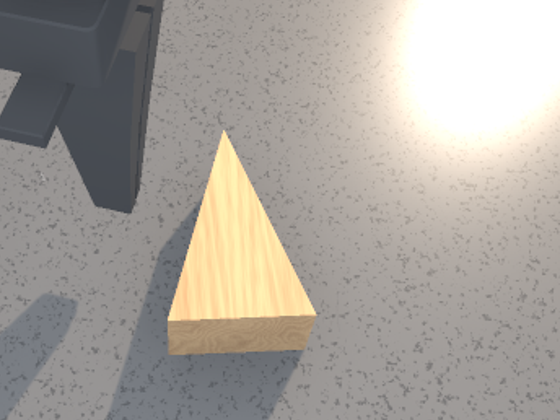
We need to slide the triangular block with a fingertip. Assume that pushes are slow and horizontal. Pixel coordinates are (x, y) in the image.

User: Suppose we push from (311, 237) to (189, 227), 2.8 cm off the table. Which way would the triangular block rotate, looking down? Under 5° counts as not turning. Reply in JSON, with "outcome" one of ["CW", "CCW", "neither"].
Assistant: {"outcome": "CCW"}
